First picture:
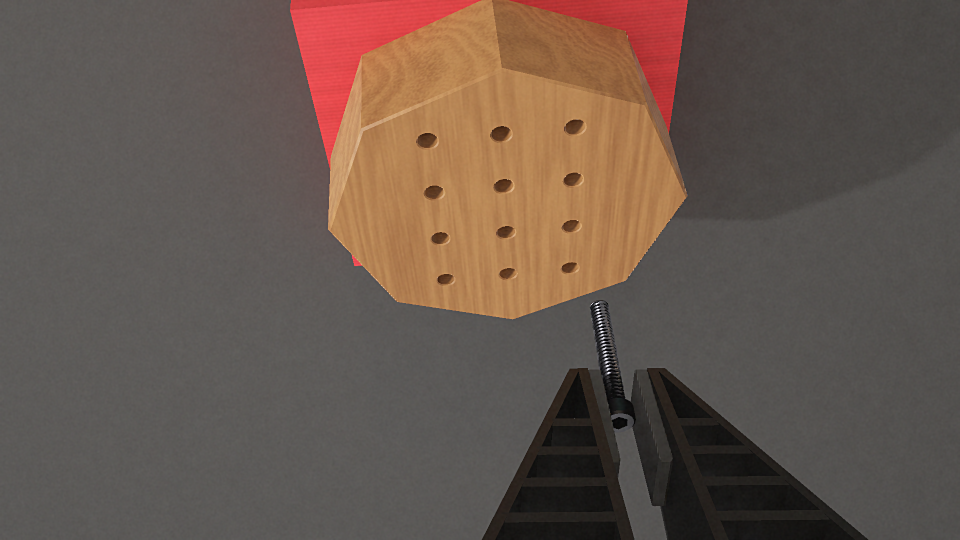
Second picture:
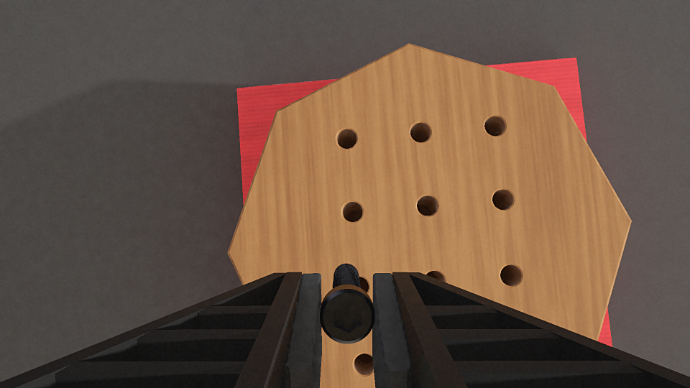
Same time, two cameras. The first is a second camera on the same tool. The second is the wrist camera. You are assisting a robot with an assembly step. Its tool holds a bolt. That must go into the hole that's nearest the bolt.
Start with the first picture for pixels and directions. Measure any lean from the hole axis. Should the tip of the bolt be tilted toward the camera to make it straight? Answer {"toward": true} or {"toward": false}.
{"toward": true}

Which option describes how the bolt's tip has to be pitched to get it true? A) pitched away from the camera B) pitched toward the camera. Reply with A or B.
B

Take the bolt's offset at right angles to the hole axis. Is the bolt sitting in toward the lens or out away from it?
out

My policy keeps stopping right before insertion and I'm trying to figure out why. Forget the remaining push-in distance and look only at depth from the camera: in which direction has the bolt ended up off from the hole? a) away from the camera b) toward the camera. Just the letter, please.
a

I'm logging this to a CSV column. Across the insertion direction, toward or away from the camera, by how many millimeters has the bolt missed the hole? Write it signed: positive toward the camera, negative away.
-2.5
